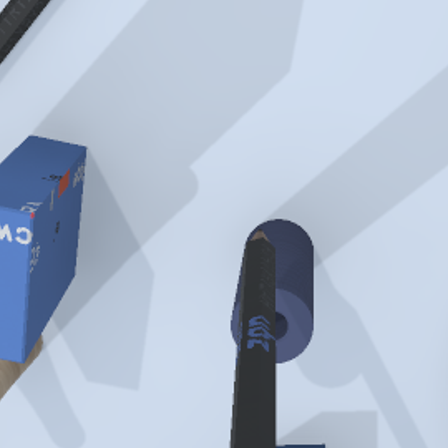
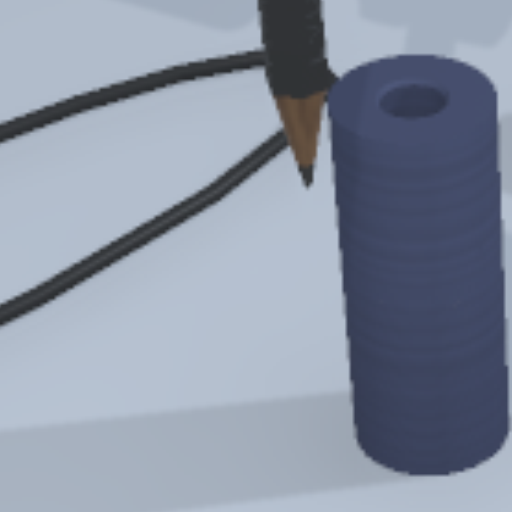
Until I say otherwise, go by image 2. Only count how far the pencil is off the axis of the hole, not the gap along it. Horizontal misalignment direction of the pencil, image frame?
left
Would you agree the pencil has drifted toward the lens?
Yes
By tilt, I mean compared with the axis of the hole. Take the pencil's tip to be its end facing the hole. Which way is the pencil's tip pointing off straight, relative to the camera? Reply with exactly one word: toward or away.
toward
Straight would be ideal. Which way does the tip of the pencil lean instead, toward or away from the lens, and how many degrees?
Toward the lens, 3°
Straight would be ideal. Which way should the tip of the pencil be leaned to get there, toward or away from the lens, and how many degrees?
Away from the lens, 3°
